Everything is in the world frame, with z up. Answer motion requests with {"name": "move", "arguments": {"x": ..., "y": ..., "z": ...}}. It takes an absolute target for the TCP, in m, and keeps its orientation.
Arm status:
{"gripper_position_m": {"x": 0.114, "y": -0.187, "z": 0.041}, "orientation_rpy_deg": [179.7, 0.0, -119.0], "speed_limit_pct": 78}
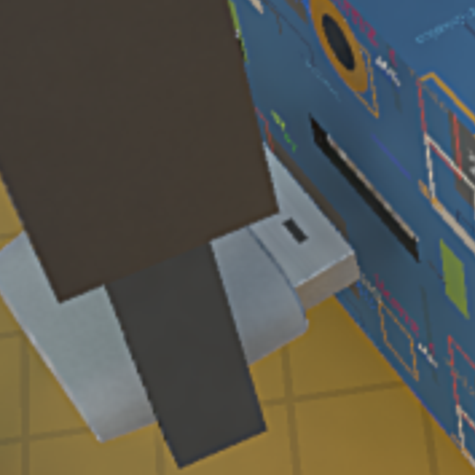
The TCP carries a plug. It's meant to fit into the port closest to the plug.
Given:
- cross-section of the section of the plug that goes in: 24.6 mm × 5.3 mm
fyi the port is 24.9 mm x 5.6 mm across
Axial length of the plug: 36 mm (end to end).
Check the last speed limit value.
78%

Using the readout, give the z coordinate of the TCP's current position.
0.041 m
